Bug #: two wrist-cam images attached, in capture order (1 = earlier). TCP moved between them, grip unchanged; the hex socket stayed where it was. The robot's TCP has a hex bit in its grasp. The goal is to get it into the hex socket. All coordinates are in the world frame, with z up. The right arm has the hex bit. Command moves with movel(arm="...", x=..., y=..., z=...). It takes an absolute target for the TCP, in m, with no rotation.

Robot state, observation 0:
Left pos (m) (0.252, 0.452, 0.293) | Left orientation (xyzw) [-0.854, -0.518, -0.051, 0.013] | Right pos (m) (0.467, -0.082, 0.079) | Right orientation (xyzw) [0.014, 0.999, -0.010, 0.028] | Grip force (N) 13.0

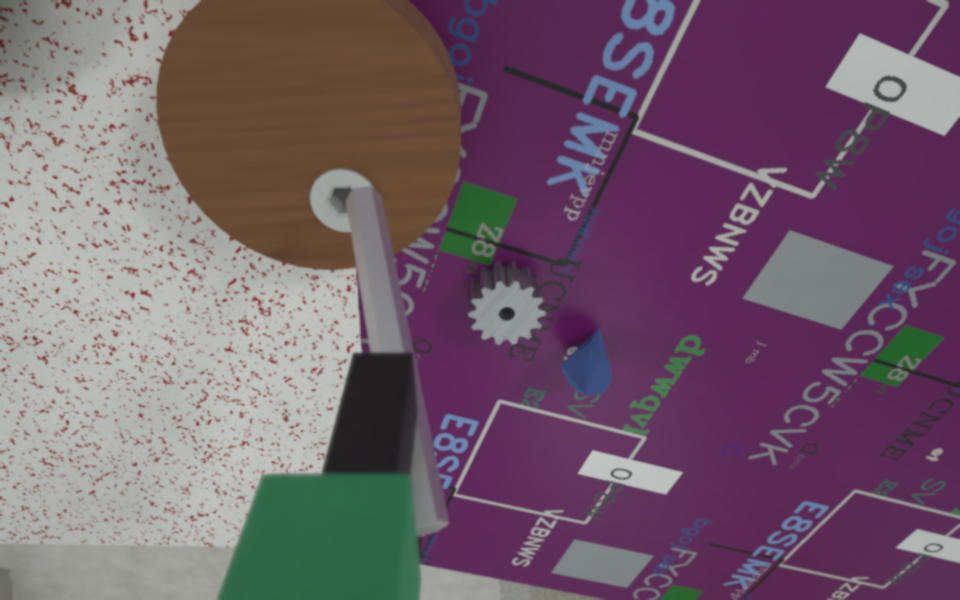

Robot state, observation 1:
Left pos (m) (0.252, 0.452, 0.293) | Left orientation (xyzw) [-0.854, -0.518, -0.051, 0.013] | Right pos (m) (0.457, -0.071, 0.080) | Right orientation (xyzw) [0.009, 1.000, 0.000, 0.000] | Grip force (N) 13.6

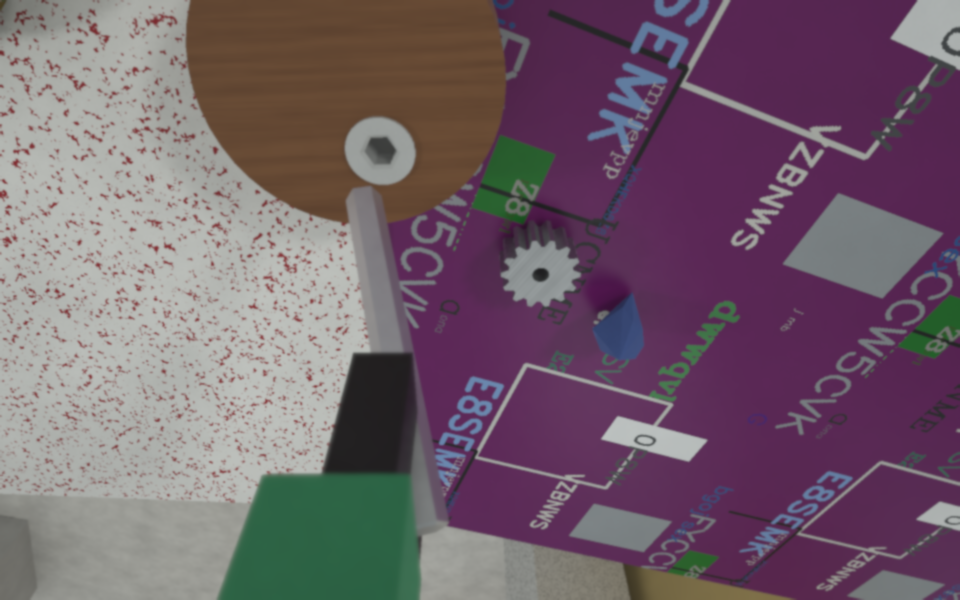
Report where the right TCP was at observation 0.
(0.467, -0.082, 0.079)

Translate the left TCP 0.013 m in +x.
movel(arm="left", x=0.265, y=0.452, z=0.293)
